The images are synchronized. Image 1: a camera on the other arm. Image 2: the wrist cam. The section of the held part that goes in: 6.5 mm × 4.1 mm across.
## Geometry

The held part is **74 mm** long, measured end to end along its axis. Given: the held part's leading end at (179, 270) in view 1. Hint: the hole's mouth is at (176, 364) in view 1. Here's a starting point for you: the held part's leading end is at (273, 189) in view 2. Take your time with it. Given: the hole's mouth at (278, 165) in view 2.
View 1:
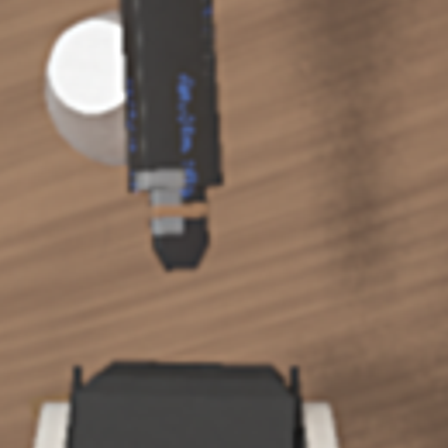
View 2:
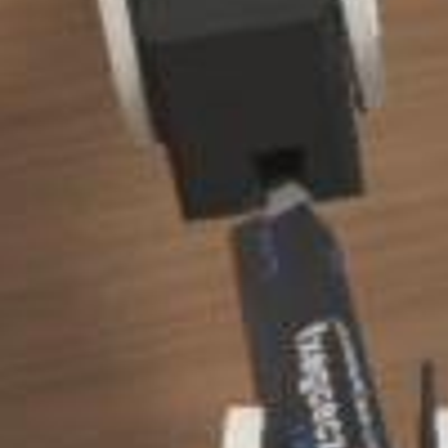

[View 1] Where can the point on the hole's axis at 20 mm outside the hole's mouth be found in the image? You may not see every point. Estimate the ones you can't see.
(180, 193)
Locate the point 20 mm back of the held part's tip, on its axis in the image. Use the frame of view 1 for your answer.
(170, 95)
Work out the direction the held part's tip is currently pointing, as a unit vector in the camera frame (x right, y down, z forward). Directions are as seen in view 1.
[0.05, 0.97, -0.23]
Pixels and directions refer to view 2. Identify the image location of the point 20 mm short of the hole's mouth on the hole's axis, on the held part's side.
(284, 263)
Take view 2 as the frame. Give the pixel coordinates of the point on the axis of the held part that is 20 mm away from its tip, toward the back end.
(294, 290)
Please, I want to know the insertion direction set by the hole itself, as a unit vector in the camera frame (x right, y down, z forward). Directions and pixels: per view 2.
[-0.10, -0.35, 0.93]
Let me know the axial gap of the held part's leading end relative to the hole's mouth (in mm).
11
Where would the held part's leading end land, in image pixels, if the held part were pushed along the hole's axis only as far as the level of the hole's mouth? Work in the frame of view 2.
(270, 138)
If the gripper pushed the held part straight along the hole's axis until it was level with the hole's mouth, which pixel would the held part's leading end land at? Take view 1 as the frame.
(177, 367)
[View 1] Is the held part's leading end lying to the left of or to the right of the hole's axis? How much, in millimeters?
0 mm
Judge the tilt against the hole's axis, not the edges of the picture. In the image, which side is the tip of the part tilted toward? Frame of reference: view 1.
Right
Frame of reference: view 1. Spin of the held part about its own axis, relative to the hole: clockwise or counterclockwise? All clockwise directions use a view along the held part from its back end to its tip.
counterclockwise
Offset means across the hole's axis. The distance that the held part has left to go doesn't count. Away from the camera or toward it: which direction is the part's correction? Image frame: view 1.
Away from the camera.
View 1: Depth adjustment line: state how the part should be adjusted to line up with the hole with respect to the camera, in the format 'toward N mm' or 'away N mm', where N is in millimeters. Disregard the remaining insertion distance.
away 4 mm
